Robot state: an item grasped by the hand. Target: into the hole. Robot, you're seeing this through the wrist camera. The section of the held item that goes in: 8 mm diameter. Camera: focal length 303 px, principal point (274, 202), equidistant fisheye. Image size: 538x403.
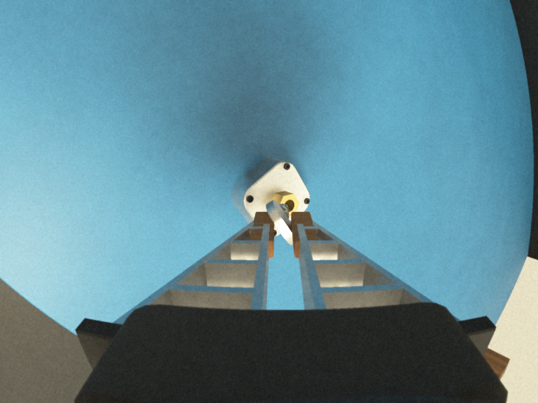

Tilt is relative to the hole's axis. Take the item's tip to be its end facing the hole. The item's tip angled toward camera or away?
away
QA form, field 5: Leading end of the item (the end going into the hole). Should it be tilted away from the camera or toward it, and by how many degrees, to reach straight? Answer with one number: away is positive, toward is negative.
-29°
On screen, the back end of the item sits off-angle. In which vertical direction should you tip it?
Up
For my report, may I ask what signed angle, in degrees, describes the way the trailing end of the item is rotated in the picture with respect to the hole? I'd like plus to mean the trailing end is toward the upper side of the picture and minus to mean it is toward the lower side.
-15°
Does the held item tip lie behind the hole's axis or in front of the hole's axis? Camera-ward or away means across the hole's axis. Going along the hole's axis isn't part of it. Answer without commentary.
In front
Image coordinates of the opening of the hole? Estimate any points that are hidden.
(289, 205)
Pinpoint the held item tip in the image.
(282, 209)
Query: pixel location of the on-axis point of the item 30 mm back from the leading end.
(283, 227)
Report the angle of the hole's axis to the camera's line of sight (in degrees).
38°
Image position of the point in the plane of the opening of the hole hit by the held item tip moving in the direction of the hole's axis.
(277, 207)
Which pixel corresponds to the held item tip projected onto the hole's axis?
(294, 207)
